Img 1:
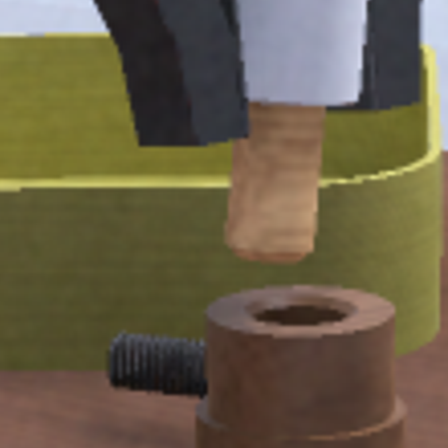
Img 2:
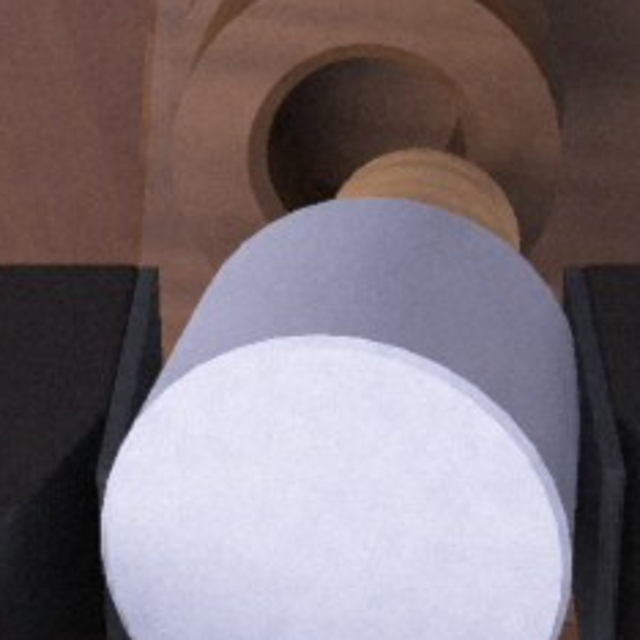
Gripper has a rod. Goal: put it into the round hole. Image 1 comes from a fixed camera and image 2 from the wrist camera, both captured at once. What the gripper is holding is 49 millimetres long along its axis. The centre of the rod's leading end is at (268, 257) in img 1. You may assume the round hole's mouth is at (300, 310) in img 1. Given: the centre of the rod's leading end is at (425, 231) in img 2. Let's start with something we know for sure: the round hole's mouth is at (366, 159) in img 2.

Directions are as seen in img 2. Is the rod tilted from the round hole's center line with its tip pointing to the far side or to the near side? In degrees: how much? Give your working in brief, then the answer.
If it were straight, the rod would be seen about 19° from end-on
It's seen about 21° from end-on
Its rear end leans 21 - 19 = 2° to the far side, so its tip points to the near side
Answer: Near side, 2°

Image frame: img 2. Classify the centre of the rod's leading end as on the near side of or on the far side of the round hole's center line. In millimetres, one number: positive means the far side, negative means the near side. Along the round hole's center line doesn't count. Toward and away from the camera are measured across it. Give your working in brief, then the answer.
Img 2: tip at (425, 231), round hole at (366, 159)
Img 1: tip at (268, 257), round hole at (300, 310)
Let g be the gap along the axis, d the offset away from img 2's camera, and s the offset to the right in img 2
s ≈ 4.4 mm
In img 2 it looks 5.5 mm out along the axis: 0.3 g + 0.95 d - 0.04 s = 5.5
In img 1 it looks 8.8 mm out along the axis: 0.96 g + 0.2 d - 0.18 s = 8.8
Solving: g = 9.4 mm, d = 3.0 mm
Answer: 3.0

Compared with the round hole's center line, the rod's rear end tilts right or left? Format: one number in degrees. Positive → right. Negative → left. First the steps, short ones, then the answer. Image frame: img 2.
Tip at (425, 231)
30 mm back along its center line: (376, 403)
If it were straight, that would be at (439, 394)
The difference has a component of 63.4 px left
At about 16.31 px/mm, that's 63.4 / 16.31 = 3.9 mm
Its rear end leans asin(3.9 / 30) = 7° that way, so its tip points right
Answer: -7
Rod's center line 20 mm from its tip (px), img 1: (278, 137)
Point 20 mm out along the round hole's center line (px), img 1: (300, 193)
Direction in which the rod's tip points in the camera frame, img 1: [-0.05, 0.97, 0.23]
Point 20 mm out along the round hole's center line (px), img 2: (366, 243)
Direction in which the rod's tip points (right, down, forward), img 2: [0.13, -0.26, 0.96]
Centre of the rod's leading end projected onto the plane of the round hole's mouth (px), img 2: (421, 193)
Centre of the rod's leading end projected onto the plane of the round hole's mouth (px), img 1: (268, 311)
